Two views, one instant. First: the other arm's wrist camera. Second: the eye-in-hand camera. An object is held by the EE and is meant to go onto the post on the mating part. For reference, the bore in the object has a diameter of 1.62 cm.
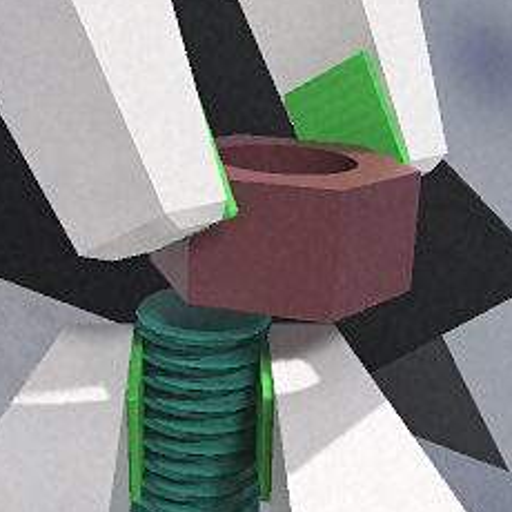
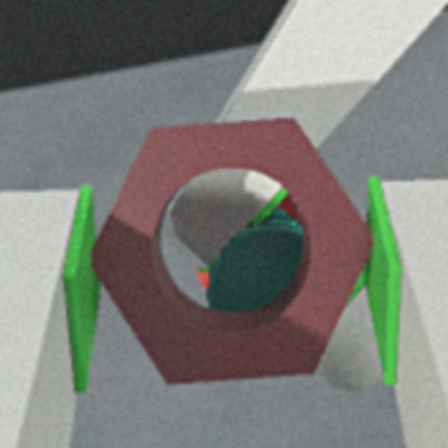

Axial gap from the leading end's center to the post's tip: 5 mm
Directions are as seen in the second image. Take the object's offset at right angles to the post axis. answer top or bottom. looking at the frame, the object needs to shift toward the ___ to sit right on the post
bottom
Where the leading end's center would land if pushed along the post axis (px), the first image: (274, 314)
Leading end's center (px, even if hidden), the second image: (232, 238)
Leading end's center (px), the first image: (276, 276)
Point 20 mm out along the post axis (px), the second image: (281, 316)
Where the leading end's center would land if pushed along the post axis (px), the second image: (232, 235)
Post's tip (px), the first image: (204, 307)
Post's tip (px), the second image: (273, 292)
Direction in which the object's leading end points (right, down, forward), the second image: [0.00, 0.12, 0.99]
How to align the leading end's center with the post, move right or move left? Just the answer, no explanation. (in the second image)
Right
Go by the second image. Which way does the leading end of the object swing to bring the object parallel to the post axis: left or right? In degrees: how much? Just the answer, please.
0°
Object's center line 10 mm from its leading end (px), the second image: (231, 246)
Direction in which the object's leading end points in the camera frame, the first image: [-0.05, 0.98, 0.20]
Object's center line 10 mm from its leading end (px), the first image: (282, 190)
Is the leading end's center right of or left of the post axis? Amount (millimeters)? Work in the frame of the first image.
Right, 8 mm
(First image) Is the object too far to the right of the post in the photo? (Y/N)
Y
